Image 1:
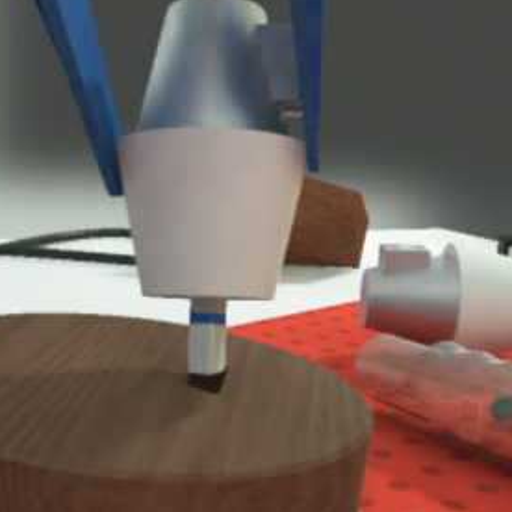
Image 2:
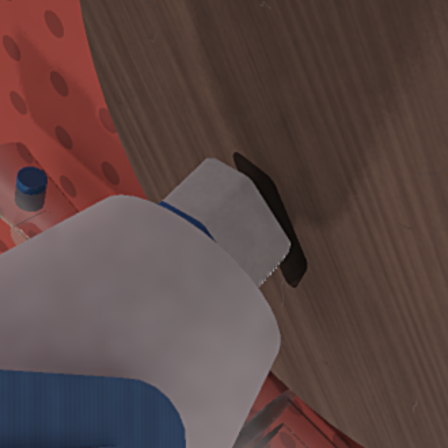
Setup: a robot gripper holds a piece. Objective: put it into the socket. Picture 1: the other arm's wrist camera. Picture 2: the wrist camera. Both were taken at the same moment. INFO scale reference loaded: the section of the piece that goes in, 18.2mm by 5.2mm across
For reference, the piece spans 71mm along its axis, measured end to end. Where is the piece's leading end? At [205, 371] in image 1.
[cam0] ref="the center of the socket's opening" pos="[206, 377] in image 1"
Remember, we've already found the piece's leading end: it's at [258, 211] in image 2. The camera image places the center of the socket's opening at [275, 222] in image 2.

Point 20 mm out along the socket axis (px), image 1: [218, 280]
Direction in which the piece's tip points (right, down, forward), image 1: [-0.03, 1.00, 0.02]
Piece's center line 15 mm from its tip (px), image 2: [186, 287]
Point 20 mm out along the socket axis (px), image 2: [150, 293]
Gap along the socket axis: 1.8 mm
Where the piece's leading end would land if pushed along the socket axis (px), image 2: [268, 205]
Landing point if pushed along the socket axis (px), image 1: [204, 380]

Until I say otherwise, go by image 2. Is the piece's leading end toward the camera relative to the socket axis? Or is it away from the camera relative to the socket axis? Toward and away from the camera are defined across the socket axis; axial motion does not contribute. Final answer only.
Toward

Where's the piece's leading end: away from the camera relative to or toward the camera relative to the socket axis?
Toward

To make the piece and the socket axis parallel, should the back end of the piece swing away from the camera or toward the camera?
Away

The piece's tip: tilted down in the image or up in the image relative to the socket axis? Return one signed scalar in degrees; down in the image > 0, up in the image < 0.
-15

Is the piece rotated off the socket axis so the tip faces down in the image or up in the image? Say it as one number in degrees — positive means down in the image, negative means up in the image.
-15

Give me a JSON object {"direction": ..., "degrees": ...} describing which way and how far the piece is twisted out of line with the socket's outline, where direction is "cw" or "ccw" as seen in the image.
{"direction": "cw", "degrees": 4}
